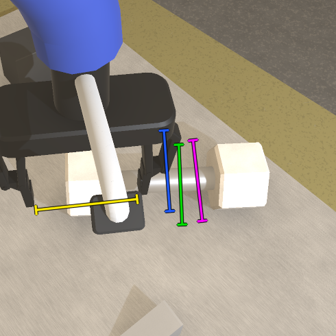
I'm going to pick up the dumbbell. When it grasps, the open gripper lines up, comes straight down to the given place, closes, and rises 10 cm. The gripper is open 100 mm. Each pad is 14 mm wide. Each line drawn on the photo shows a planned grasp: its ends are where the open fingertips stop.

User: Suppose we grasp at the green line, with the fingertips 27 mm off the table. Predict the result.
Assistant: It swings in the fingers, since they grip too far from its center of mass.
